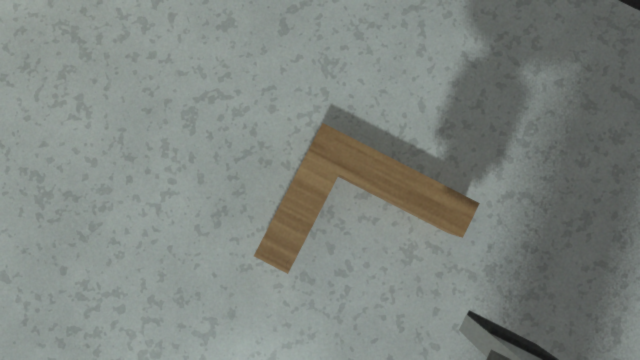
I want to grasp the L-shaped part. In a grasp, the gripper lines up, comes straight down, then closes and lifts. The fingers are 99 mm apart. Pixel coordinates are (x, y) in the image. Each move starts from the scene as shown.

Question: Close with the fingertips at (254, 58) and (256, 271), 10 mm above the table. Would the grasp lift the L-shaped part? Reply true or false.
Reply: false

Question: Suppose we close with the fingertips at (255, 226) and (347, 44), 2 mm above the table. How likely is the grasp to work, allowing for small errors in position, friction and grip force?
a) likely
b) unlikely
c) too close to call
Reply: b

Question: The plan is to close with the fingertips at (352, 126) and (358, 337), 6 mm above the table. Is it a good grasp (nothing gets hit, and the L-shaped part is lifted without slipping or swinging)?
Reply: Yes

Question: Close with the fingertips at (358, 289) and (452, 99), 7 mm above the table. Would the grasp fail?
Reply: No.

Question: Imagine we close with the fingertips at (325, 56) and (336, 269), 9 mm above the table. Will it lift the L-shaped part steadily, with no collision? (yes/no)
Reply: yes

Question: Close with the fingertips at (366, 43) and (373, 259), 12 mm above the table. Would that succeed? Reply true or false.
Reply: true

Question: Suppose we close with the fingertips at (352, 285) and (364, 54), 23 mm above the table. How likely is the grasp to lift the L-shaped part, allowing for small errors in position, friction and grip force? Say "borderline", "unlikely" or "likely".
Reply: unlikely

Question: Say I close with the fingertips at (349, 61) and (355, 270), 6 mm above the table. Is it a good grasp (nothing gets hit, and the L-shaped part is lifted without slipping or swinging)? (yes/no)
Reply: yes

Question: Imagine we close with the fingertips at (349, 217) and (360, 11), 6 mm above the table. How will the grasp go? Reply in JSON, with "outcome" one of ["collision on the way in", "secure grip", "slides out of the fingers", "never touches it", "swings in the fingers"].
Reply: {"outcome": "secure grip"}
